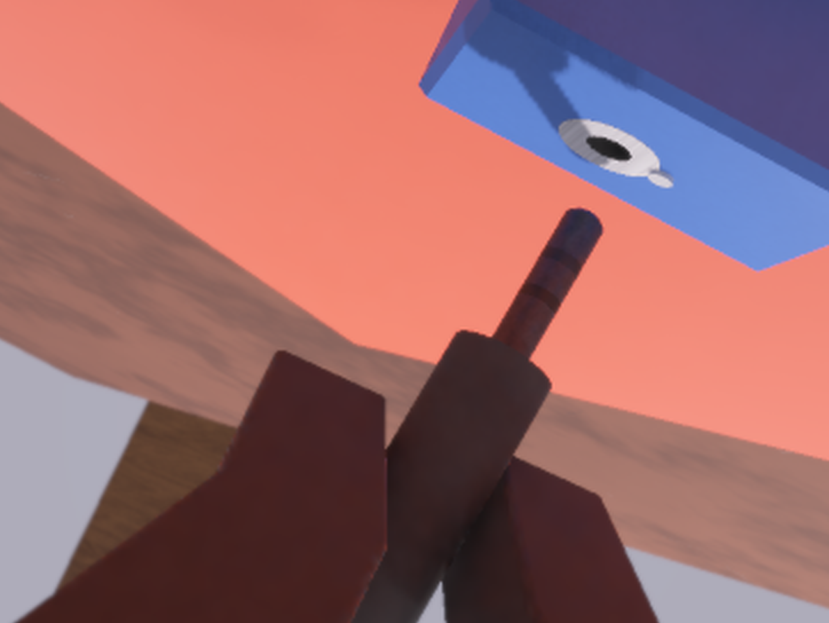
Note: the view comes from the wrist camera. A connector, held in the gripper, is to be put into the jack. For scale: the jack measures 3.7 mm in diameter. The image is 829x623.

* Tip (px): [587, 216]

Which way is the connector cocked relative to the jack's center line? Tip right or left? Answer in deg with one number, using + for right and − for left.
6

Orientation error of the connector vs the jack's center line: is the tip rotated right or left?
Right
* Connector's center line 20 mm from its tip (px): [465, 425]

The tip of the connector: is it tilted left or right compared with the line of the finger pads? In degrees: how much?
Right, 8°
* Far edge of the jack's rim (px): [605, 156]
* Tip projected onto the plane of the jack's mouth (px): [604, 178]
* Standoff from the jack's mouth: 3.5 mm
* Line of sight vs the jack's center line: 68°

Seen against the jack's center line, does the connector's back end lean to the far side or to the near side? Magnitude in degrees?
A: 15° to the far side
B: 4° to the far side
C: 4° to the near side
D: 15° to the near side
C

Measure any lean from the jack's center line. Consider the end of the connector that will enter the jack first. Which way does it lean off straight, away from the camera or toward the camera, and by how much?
Away from the camera, 4°
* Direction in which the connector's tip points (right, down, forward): [0.50, -0.84, 0.21]
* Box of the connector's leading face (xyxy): [573, 207, 601, 225]

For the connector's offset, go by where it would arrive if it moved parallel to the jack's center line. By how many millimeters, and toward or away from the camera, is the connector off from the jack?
6.3 mm away from the camera.
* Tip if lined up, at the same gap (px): [590, 188]
